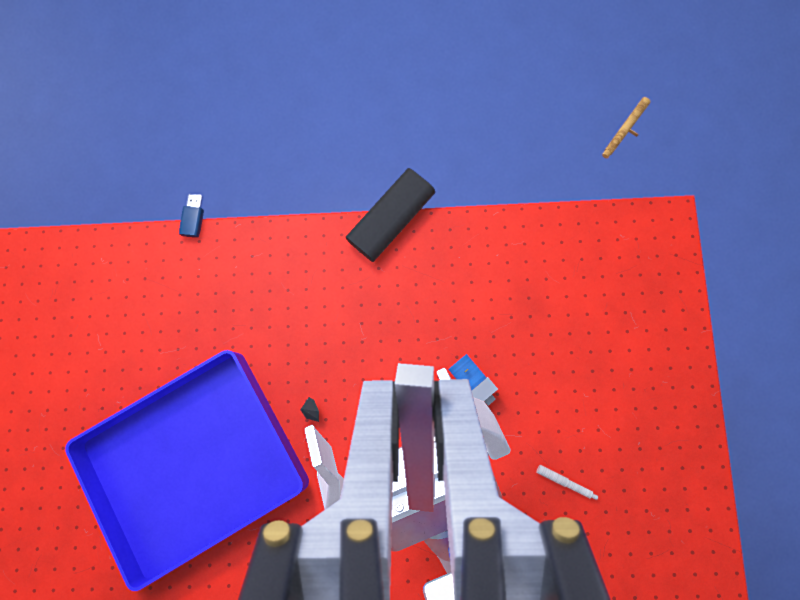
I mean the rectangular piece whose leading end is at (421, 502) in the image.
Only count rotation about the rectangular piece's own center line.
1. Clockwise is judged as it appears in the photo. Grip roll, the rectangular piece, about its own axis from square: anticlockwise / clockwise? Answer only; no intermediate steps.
Clockwise

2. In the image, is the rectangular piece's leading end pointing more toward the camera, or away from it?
Away
